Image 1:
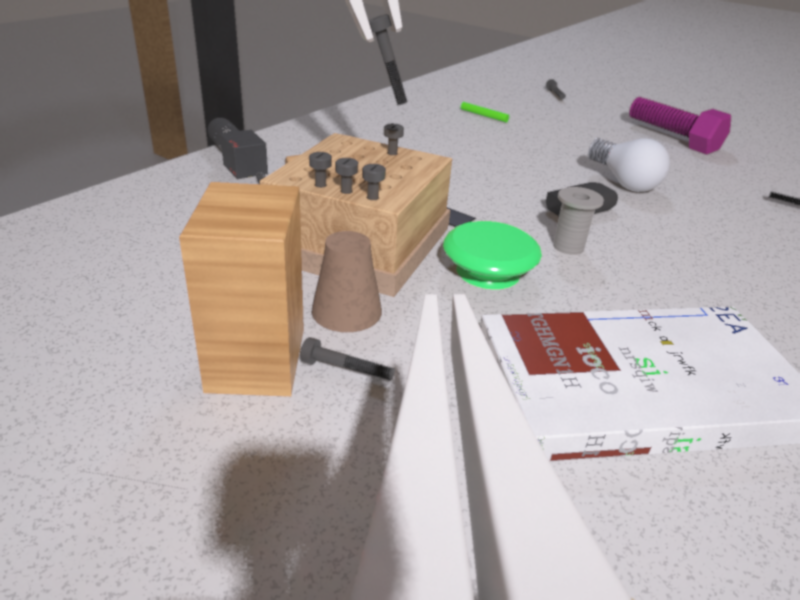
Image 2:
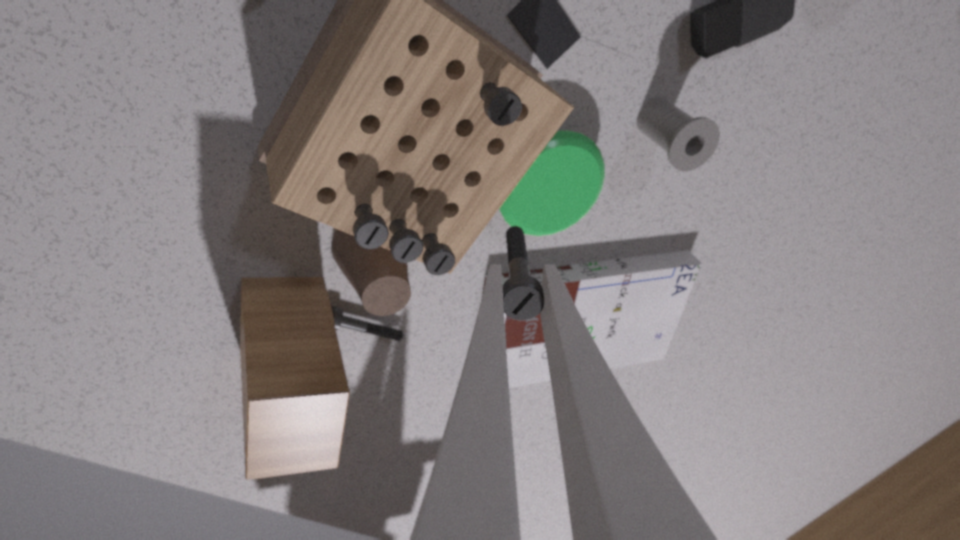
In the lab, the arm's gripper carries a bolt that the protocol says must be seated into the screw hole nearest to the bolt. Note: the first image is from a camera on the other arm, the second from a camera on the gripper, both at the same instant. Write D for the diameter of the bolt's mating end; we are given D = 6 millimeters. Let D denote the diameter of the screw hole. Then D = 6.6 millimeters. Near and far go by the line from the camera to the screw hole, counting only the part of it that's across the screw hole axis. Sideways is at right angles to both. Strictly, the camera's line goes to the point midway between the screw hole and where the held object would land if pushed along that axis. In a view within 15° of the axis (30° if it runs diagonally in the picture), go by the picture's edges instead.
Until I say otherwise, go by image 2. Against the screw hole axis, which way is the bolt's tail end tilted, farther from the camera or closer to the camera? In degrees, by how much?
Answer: Closer, 17°
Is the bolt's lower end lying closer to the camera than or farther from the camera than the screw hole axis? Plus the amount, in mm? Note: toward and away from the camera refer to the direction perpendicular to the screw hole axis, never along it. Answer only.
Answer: 0.0 mm
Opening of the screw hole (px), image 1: (396, 176)
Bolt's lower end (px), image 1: (402, 103)
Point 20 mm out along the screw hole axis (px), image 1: (398, 139)
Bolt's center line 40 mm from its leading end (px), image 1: (377, 18)
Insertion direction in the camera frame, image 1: [-0.06, 0.82, 0.57]
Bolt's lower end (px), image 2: (514, 233)
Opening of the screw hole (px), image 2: (472, 179)
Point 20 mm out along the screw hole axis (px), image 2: (491, 206)
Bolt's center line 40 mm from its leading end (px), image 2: (522, 302)
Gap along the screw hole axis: 38.3 mm
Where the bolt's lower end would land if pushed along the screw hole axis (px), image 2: (475, 177)
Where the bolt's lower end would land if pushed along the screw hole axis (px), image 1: (397, 176)
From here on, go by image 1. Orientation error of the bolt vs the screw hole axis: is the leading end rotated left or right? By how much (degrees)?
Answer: Right, 21°
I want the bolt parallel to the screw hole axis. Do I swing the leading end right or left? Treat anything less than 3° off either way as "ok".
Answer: Left
